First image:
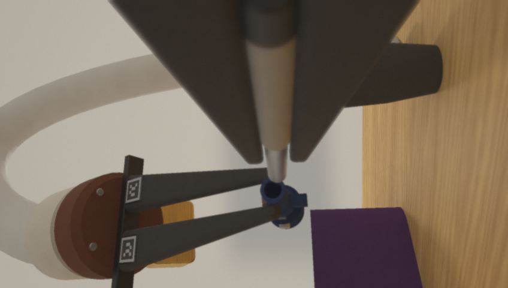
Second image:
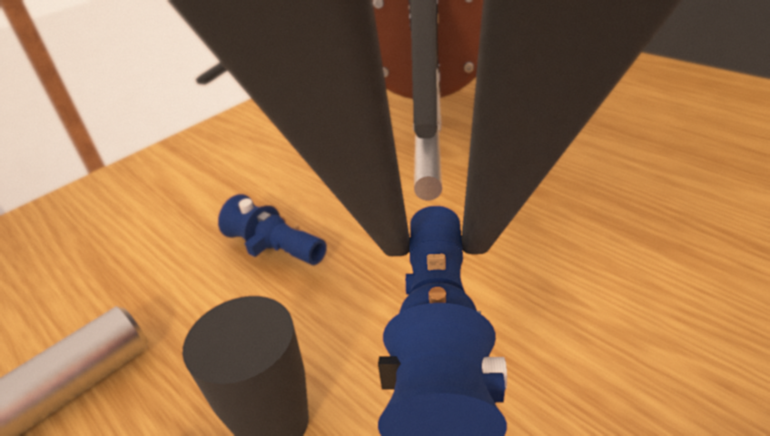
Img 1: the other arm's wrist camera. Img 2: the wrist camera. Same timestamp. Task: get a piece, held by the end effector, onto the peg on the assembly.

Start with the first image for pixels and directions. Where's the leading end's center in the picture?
(272, 189)
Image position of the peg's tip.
(277, 173)
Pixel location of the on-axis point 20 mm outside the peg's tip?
(277, 185)
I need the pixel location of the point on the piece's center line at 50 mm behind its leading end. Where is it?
(285, 209)
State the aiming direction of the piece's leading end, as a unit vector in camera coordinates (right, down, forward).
[-0.20, -0.34, -0.92]
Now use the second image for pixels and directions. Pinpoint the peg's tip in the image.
(428, 188)
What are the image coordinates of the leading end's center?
(435, 224)
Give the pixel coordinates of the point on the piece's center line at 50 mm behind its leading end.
(441, 414)
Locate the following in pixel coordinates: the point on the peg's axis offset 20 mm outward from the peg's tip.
(428, 230)
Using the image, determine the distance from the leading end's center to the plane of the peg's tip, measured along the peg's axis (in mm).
20.9 mm
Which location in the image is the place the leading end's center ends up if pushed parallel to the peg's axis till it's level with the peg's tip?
(433, 180)
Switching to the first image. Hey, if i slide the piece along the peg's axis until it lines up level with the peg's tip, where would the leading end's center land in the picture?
(271, 177)
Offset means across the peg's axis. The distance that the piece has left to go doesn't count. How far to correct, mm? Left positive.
-2.6 mm
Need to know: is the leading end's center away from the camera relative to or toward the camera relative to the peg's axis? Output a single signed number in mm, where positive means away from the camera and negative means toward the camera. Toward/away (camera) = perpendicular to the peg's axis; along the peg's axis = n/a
-1.5
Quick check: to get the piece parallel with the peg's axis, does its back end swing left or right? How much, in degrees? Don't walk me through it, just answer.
left, 7°
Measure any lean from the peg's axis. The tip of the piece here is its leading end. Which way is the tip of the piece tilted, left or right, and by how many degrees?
Left, 7 degrees
